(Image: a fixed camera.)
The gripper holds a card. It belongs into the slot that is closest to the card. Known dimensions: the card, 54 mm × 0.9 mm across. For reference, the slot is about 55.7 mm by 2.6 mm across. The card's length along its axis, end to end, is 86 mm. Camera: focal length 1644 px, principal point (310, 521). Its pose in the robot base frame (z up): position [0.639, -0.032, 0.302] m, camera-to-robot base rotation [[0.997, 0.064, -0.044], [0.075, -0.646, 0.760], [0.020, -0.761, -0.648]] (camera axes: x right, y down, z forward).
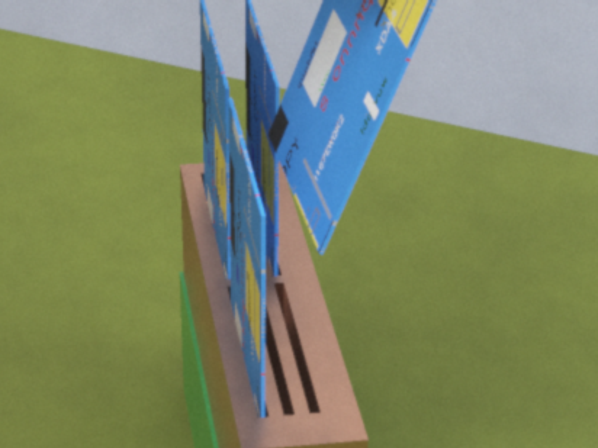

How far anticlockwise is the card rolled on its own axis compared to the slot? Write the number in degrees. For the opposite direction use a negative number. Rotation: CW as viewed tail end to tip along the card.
3
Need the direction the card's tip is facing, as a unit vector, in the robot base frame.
[-0.35, -0.10, -0.93]
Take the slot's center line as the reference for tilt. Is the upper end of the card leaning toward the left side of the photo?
No
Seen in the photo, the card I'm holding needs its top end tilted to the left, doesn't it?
Yes
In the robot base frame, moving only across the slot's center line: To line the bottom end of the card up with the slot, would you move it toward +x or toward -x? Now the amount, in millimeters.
+x, 1 mm
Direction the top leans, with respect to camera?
Away from the camera.
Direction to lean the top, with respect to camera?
Toward the camera.
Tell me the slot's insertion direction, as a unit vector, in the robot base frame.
[0.00, 0.00, -1.00]
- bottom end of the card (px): (293, 192)
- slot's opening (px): (296, 344)
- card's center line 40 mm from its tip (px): (363, 28)
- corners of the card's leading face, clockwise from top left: (268, 138), (272, 139), (321, 251), (317, 251)
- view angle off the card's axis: 67 deg
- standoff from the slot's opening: 41 mm
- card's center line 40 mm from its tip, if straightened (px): (296, 21)
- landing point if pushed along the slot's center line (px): (291, 345)
